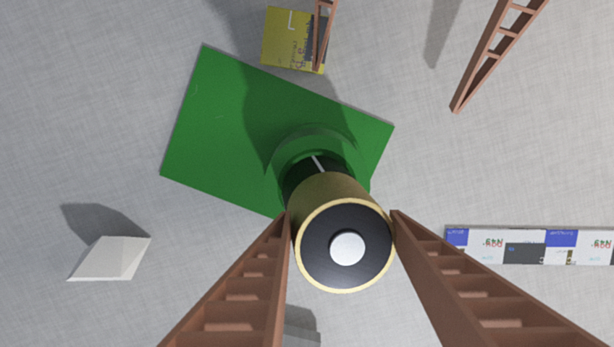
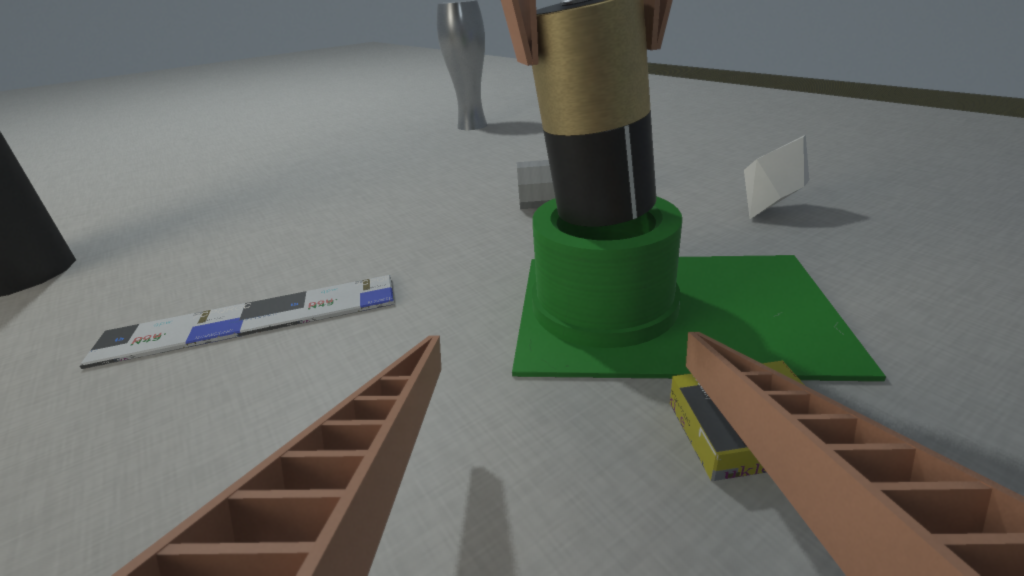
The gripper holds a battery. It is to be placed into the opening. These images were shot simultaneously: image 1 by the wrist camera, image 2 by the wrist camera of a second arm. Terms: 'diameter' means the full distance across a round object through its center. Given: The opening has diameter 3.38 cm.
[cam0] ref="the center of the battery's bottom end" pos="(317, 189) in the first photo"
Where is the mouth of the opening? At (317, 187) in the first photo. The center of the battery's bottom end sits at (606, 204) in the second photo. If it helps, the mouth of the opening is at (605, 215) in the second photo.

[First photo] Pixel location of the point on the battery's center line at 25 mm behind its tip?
(326, 208)
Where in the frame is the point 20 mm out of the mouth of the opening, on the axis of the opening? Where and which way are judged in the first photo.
(318, 200)
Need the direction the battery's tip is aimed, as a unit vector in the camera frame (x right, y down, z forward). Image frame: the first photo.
[-0.13, -0.26, 0.96]
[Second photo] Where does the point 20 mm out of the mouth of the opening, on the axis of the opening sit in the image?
(606, 158)
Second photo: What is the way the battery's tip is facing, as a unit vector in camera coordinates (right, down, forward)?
[0.20, 0.83, 0.52]
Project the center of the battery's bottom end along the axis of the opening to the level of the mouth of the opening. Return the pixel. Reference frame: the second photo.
(606, 215)
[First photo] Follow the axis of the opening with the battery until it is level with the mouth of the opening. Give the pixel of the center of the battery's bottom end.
(316, 187)
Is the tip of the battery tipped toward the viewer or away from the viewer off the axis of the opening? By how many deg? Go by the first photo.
2° toward
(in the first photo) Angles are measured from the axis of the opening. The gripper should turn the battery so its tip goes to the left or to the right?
So the tip goes to the right.
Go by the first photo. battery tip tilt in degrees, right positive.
-7
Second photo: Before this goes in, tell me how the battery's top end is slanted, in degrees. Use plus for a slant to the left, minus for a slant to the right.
+7°
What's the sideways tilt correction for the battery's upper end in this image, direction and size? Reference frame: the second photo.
Right, 7°
